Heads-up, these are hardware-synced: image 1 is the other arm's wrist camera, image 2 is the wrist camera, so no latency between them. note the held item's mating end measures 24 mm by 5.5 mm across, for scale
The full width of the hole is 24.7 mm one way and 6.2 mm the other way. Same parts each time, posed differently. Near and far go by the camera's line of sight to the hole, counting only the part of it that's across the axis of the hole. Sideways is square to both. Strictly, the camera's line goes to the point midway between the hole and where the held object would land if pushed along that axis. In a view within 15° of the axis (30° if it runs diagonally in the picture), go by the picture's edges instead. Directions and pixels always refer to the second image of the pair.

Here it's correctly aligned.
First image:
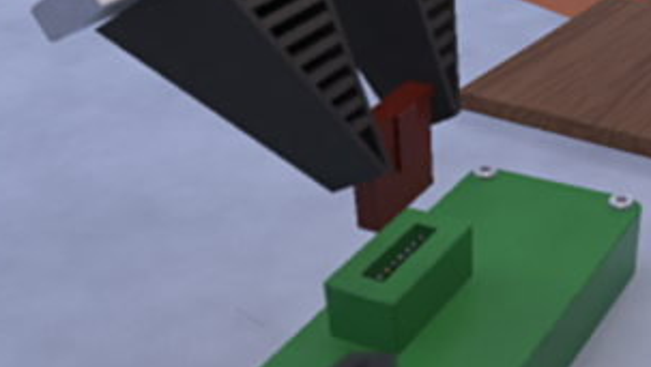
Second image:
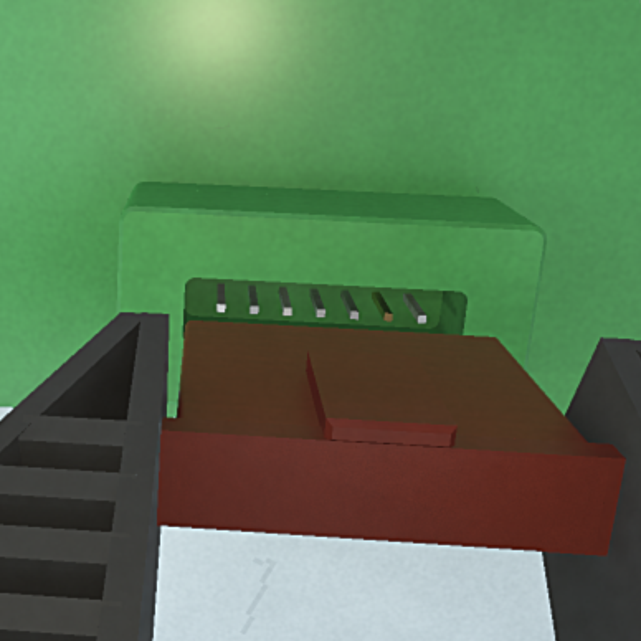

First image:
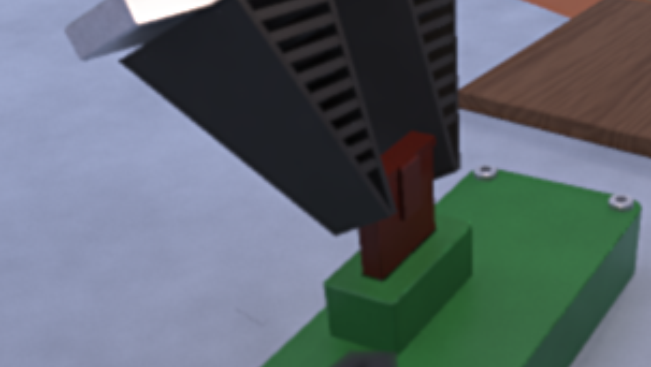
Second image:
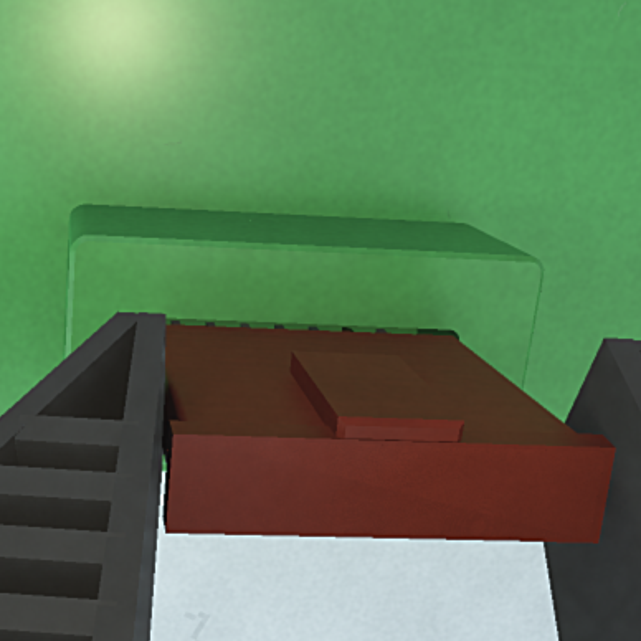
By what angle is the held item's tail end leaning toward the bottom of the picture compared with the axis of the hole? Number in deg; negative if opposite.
-0.2
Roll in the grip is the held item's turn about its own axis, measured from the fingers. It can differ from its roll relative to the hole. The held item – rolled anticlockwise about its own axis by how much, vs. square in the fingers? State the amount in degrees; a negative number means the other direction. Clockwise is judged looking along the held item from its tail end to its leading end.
-1.5
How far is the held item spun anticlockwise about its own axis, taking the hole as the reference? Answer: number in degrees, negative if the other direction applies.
0.0
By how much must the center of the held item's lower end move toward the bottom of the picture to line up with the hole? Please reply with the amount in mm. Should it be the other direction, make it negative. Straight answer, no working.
0.0
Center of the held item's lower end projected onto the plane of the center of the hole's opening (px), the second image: (301, 361)

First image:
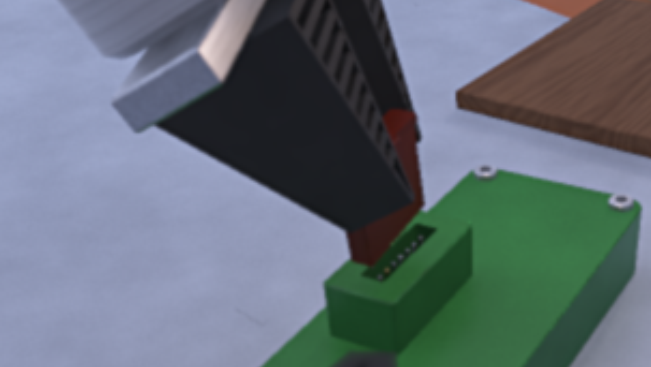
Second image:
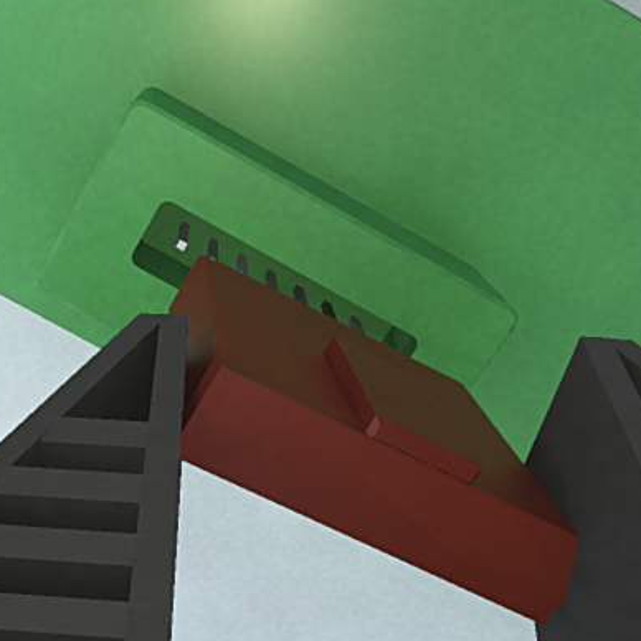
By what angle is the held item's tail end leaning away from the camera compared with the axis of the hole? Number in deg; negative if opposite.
4.9
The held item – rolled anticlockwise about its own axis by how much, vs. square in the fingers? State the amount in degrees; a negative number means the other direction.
-25.8
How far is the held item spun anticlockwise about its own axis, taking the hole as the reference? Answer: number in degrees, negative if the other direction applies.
0.9
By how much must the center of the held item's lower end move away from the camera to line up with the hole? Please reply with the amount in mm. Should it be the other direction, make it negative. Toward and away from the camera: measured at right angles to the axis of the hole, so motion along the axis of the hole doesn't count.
-2.6
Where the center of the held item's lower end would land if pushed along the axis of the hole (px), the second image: (310, 323)

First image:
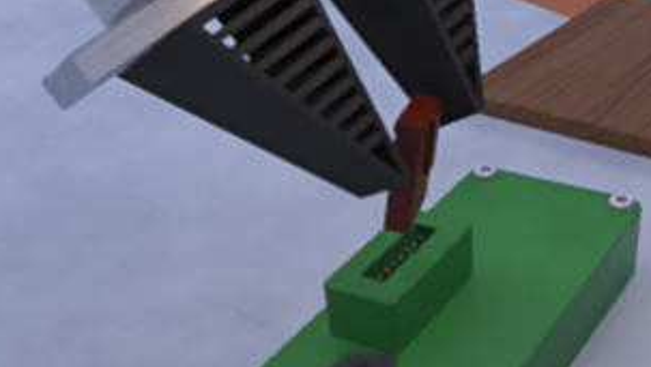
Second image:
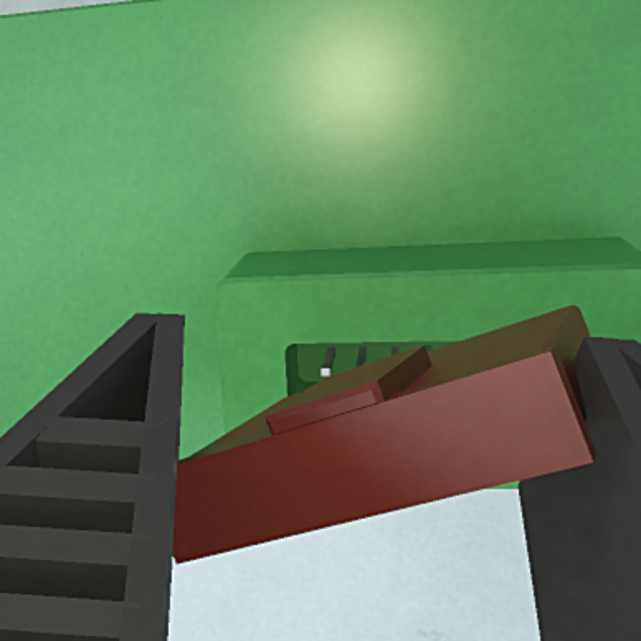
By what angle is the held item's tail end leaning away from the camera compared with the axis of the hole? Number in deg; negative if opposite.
-5.4
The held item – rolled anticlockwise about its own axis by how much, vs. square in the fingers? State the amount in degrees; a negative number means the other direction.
26.3
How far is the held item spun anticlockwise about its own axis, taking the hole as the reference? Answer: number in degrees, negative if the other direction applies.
20.1
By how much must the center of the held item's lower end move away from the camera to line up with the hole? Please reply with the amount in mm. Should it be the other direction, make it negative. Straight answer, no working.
2.1
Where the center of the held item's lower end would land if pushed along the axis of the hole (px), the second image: (428, 352)

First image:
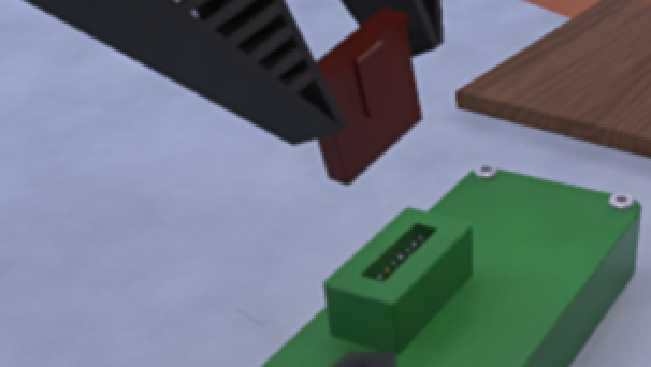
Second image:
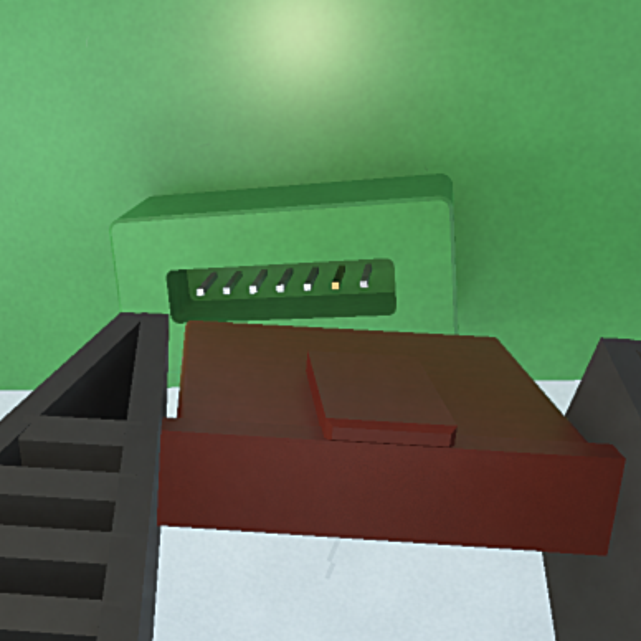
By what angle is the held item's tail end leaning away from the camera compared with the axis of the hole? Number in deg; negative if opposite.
-5.2
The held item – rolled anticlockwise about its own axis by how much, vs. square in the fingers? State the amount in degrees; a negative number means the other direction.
0.0
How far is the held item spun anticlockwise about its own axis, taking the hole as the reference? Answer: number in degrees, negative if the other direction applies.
-9.2
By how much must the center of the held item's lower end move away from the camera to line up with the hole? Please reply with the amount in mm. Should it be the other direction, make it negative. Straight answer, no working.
6.4
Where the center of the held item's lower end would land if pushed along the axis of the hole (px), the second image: (366, 265)

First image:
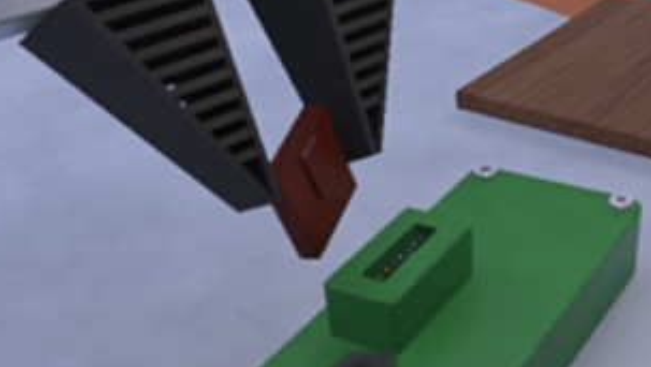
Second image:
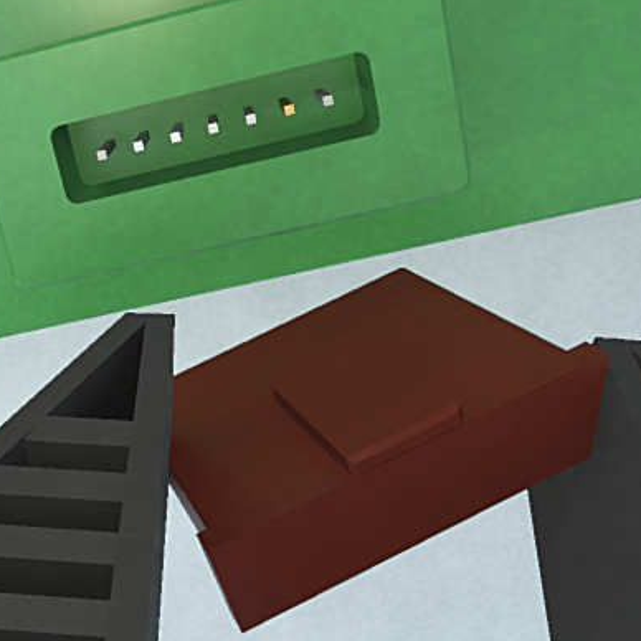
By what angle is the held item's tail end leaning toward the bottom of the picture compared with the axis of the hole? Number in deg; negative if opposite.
0.8
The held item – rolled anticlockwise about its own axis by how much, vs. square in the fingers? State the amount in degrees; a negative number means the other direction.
24.0
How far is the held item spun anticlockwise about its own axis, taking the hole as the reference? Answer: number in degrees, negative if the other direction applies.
8.1
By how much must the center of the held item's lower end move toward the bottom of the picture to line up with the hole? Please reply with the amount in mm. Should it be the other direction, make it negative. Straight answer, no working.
-17.1
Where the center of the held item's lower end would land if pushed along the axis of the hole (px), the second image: (274, 344)
